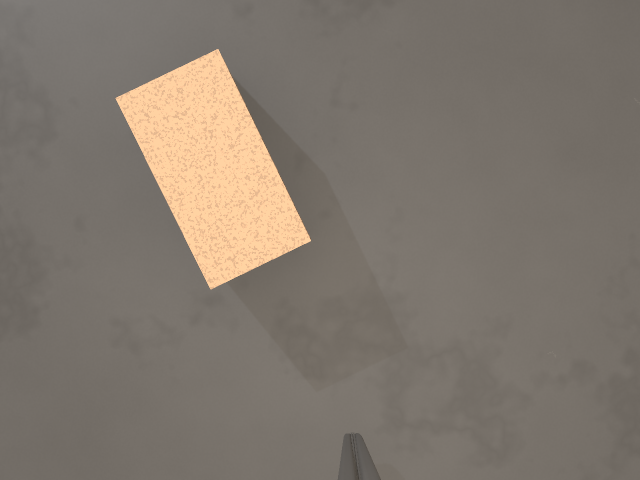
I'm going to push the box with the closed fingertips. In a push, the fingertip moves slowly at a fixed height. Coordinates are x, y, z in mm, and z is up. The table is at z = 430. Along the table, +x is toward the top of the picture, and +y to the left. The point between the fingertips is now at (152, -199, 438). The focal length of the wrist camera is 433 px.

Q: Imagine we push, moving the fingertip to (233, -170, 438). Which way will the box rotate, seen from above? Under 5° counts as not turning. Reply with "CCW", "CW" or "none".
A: CCW
